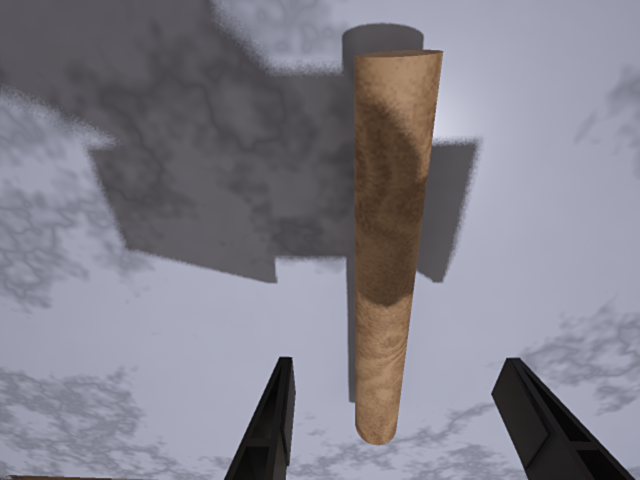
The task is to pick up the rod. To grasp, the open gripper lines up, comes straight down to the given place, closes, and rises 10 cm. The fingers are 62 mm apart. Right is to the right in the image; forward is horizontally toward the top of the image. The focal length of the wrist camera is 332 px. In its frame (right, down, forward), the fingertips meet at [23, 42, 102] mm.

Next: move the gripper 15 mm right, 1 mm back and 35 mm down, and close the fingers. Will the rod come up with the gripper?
Yes
